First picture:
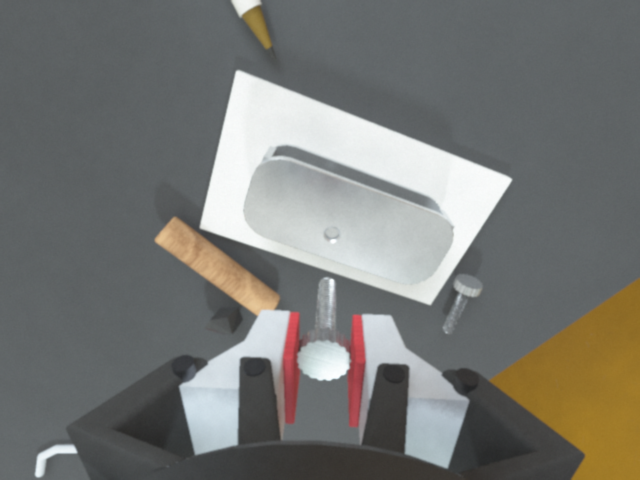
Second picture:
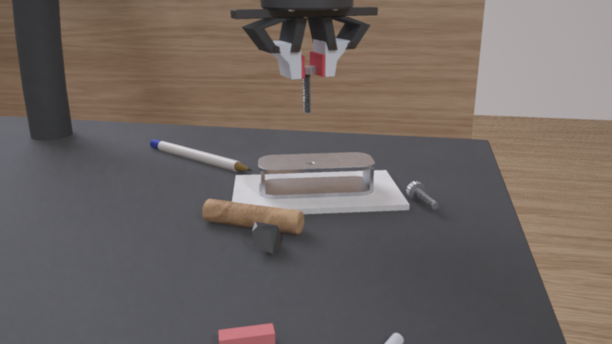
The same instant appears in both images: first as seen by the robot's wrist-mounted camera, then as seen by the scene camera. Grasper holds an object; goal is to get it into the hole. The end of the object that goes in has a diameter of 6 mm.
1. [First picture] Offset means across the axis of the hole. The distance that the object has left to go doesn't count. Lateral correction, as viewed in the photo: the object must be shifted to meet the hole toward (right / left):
Right

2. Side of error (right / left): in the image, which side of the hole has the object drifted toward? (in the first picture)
Left

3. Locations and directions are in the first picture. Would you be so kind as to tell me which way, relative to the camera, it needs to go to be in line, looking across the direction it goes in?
Away from the camera

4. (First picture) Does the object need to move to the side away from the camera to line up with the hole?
Yes

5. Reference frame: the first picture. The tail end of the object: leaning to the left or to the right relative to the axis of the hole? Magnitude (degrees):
0°
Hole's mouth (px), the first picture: (332, 234)
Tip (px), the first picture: (327, 284)
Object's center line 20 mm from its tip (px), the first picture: (325, 322)
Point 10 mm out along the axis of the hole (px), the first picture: (331, 245)
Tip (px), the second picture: (307, 112)
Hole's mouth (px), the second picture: (309, 163)
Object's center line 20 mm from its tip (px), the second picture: (306, 87)
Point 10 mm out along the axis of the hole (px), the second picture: (309, 151)
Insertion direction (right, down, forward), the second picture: [0.01, 0.94, 0.33]
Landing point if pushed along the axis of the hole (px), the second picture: (307, 162)
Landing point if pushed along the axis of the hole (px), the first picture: (329, 231)
